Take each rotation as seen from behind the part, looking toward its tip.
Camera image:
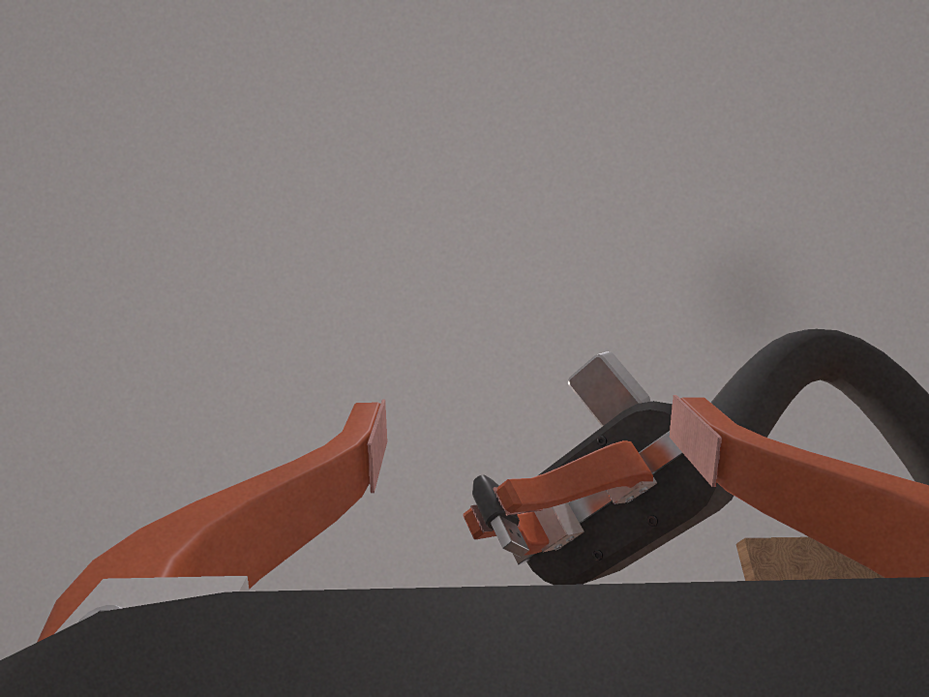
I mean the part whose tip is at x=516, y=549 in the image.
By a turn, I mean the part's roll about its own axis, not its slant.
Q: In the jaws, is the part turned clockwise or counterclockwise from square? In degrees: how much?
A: counterclockwise, 11 degrees
